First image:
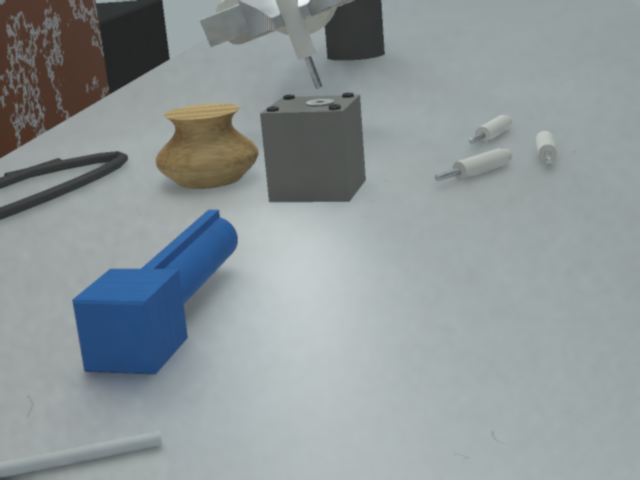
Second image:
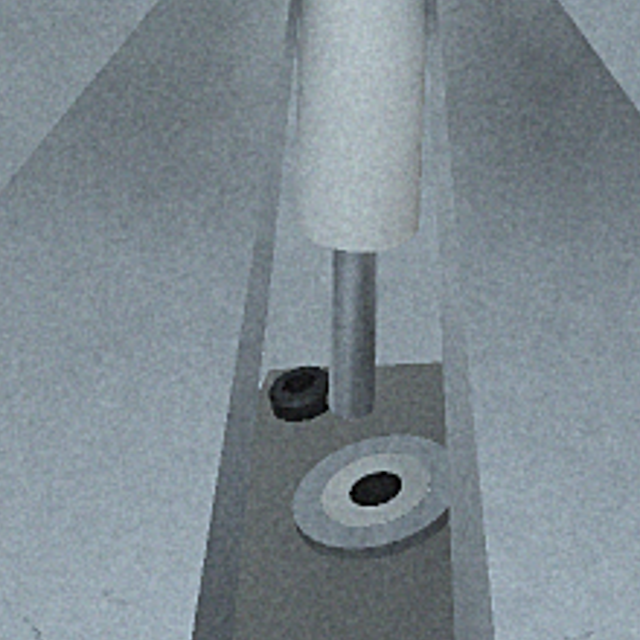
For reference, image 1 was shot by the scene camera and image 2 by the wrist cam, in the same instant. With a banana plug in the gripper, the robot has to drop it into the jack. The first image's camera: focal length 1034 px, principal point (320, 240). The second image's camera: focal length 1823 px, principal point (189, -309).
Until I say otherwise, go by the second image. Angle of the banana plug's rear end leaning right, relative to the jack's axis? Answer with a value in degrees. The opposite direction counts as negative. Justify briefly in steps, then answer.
Bottom at (350, 409)
30 mm back along its center line: (360, 87)
If it were straight, that would be at (258, 92)
The difference has a component of 99.1 px right
At about 12.08 px/mm, that's 99.1 / 12.08 = 8.2 mm
Its rear end leans asin(8.2 / 30) = 16° that way, so its bottom points left
Final answer: 16
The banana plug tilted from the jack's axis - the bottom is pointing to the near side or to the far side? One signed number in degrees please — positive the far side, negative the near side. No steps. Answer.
4
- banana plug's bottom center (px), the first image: (319, 87)
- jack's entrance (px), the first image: (320, 101)
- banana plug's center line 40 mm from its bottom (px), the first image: (291, 16)
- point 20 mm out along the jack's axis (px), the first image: (317, 64)
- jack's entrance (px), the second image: (375, 489)
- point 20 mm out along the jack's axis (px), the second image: (315, 282)
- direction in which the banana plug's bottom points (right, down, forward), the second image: [-0.01, 0.97, 0.23]
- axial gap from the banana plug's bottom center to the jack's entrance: 7.5 mm
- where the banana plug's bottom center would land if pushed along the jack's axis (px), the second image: (372, 486)
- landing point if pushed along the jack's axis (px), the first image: (320, 101)
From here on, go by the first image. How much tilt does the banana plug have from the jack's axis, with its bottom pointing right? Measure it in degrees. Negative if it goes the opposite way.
16
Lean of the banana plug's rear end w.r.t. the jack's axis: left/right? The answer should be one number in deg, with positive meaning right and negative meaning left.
-16
